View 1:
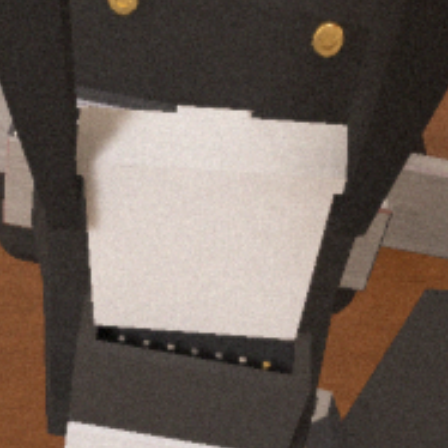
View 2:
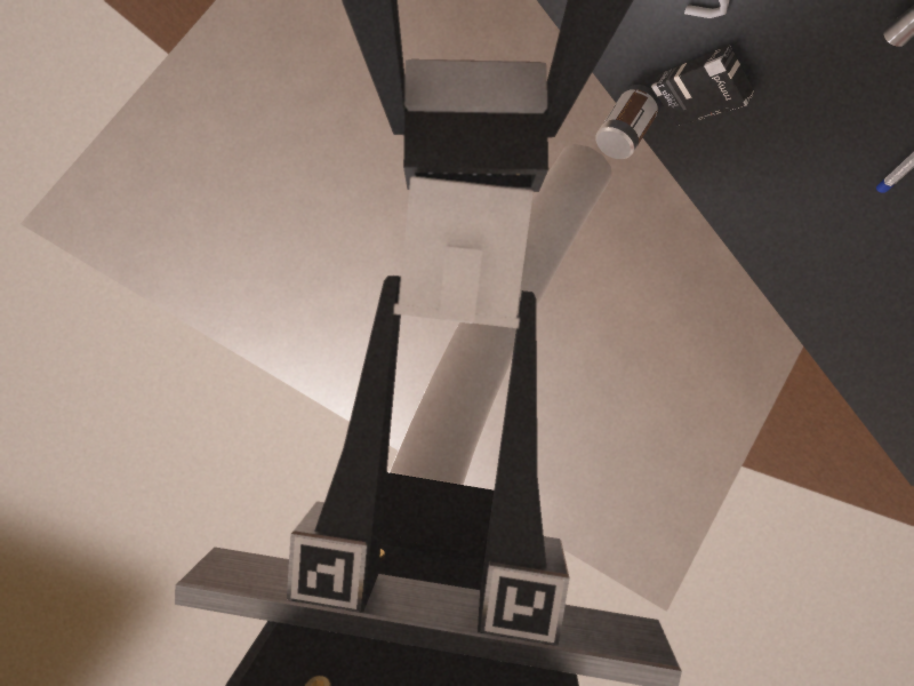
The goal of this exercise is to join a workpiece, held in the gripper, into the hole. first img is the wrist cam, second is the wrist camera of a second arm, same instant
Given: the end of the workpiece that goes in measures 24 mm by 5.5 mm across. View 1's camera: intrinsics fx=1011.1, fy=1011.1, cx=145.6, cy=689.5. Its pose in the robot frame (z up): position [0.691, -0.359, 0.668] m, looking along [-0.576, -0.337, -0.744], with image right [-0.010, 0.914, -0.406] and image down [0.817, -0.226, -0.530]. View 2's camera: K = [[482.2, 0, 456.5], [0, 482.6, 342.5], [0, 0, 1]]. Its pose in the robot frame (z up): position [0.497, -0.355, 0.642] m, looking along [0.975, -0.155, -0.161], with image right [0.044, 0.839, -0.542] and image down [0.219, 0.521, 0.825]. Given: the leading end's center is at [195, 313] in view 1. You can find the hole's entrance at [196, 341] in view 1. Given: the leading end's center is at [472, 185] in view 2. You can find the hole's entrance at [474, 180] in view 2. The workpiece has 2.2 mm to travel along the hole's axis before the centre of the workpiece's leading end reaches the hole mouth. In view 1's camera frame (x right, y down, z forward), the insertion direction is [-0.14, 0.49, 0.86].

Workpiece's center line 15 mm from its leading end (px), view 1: [203, 229]
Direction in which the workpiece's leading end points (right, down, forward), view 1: [-0.01, 0.23, 0.97]
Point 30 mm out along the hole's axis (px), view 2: [474, 324]
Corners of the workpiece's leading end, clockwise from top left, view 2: [410, 176], [533, 190], [530, 194], [414, 180]
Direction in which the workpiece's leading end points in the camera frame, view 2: [0.11, -0.98, -0.16]
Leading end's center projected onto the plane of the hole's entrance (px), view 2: [472, 175]
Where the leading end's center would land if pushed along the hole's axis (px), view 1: [192, 327]
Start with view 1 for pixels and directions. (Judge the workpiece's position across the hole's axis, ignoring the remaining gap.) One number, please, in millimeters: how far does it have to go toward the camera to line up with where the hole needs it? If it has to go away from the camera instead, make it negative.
+2.2 mm
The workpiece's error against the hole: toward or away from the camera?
Away
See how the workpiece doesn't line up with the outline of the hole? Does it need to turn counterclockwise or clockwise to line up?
clockwise
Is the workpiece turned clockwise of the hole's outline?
No.
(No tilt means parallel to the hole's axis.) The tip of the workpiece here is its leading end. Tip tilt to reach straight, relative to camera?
17.7° toward the camera.
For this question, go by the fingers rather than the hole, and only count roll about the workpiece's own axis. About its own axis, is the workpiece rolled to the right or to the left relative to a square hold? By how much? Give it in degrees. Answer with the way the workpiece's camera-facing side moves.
3.4 degrees left
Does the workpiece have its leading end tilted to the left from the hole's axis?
No
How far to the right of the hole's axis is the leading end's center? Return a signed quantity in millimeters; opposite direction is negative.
-0.9
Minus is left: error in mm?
-0.9 mm
